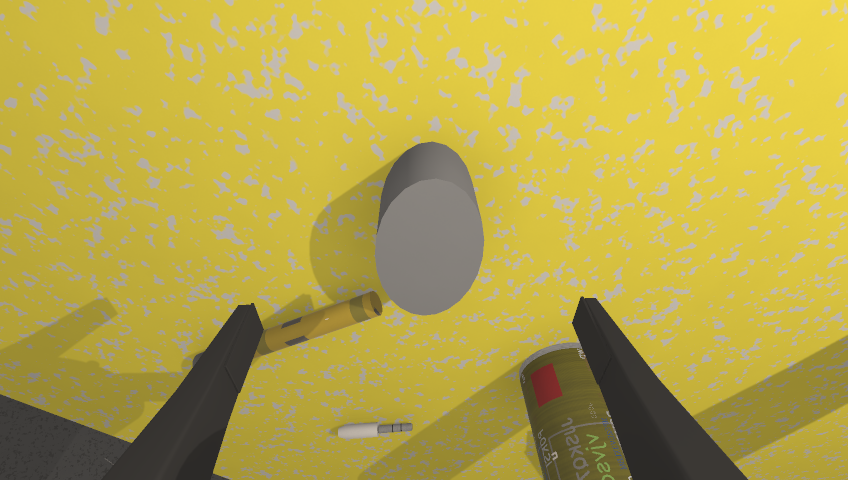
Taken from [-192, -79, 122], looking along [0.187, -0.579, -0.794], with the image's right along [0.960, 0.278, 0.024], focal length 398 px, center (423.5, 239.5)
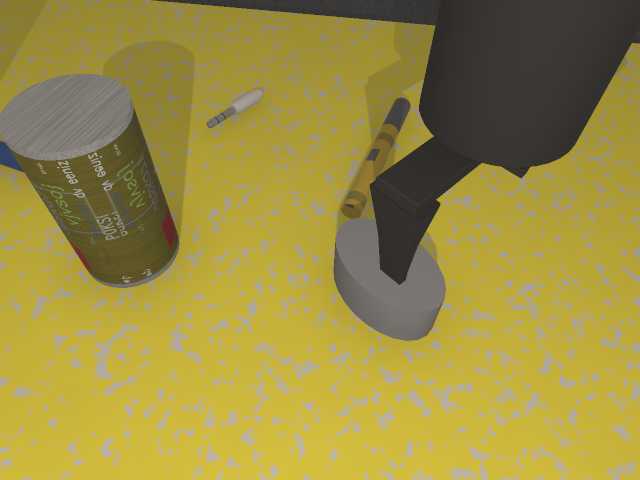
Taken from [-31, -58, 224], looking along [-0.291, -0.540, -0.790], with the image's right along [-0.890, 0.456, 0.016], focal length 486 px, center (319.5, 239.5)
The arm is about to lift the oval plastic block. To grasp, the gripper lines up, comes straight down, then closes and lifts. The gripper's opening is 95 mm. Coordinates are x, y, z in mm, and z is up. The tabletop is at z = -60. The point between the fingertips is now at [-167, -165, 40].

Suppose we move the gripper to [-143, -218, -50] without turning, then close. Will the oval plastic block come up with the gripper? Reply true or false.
true

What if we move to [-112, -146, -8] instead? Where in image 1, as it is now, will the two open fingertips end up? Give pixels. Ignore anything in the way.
[442, 214] and [681, 210]

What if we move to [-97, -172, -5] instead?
[459, 274] and [677, 270]

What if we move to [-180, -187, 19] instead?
[236, 304] and [495, 299]

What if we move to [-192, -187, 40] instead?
[173, 347] and [472, 340]

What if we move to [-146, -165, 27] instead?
[334, 297] and [617, 291]

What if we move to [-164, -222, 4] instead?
[284, 337] and [492, 333]

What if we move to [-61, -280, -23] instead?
[453, 387] and [600, 383]

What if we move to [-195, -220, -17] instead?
[229, 289] and [428, 286]
